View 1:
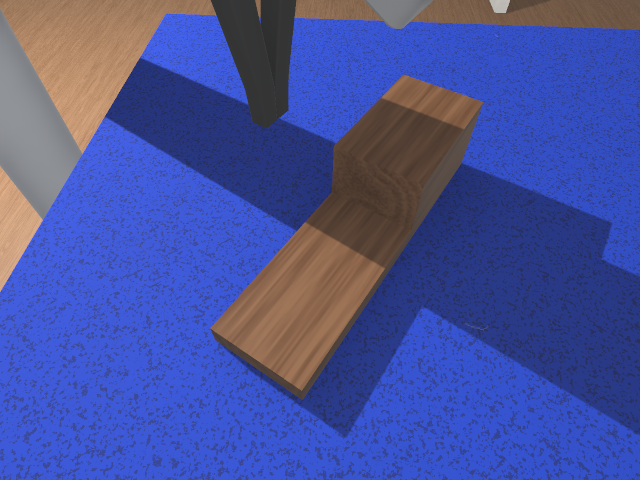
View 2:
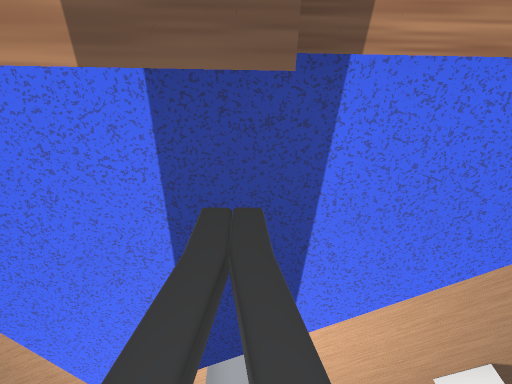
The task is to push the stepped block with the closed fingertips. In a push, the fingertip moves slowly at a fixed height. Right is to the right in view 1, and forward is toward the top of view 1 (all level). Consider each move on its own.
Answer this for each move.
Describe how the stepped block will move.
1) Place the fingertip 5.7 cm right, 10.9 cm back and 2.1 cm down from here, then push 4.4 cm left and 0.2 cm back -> It slides, and turns clockwise by about 15° (seen from above).
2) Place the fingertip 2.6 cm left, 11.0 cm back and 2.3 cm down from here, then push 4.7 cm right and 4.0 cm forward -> It slides, and turns counterclockwise by about 10° (seen from above).
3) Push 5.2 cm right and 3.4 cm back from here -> It slides along with almost no turn.
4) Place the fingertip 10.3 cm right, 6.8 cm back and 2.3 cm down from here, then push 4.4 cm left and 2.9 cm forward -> It slides along with almost no turn.
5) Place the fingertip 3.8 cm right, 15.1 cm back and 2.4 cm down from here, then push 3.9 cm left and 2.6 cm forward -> It slides, and turns clockwise by about 15° (seen from above).
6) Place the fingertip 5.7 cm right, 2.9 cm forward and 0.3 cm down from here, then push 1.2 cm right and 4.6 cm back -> It slides, and turns clockwise by about 10° (seen from above).
